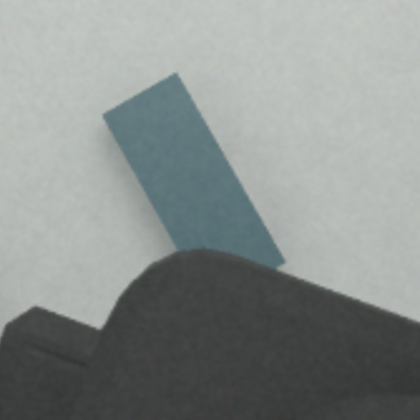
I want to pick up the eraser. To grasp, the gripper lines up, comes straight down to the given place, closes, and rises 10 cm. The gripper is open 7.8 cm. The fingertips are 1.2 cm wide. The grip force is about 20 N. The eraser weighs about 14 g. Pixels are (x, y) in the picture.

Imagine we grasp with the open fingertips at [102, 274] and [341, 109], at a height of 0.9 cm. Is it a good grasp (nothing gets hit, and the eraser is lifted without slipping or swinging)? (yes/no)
yes
